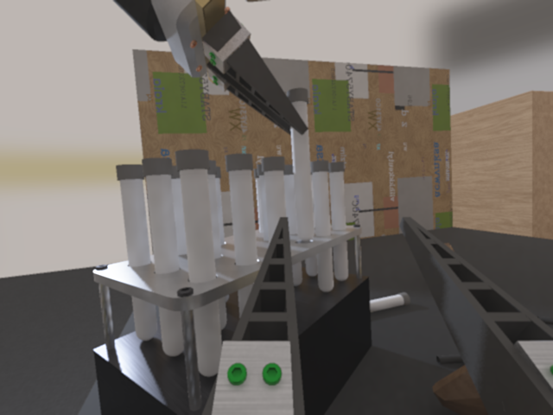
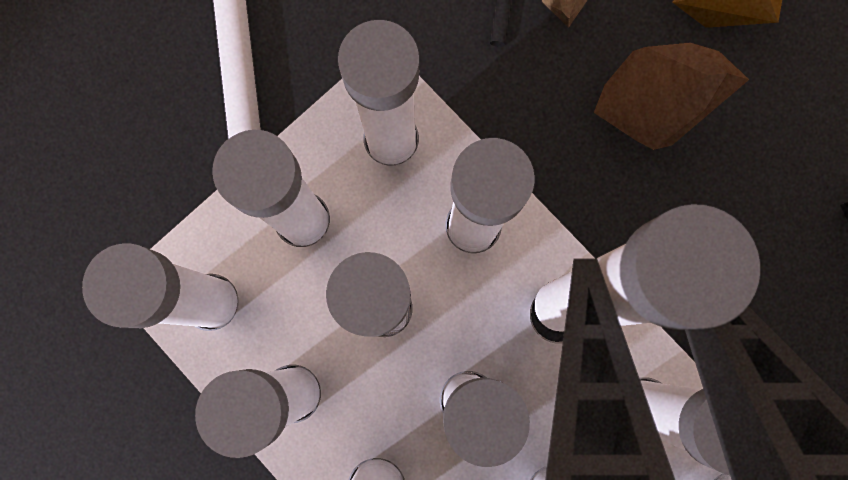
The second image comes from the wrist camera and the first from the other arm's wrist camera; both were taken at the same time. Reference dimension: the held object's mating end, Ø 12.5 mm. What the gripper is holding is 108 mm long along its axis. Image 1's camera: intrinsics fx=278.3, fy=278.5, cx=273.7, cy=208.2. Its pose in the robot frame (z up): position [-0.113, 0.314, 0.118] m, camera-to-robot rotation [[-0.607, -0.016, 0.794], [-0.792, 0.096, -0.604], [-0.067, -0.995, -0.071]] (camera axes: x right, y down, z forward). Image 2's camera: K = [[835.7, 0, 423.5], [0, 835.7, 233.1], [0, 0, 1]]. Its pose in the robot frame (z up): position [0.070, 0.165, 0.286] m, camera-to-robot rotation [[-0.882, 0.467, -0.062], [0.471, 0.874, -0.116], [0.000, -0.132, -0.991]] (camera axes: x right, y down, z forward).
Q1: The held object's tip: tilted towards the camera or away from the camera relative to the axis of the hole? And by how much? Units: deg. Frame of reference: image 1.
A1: 0°

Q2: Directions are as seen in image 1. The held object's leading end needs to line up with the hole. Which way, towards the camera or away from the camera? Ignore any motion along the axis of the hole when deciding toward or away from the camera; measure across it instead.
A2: Towards

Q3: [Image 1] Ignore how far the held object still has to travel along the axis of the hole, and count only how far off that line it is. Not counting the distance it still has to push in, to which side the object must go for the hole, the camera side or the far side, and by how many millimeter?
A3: To the camera side, 1.0 mm.
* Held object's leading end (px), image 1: (306, 241)
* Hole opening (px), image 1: (303, 241)
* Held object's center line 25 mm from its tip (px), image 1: (304, 207)
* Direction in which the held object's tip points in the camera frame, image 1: [0.07, 1.00, 0.07]
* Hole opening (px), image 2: (558, 314)
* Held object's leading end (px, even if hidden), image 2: (556, 306)
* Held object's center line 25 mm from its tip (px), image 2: (574, 301)
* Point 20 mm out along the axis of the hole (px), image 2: (572, 311)
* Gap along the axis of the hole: 0.1 mm
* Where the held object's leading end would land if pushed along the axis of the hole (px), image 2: (556, 306)
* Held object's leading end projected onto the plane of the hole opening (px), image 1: (306, 241)
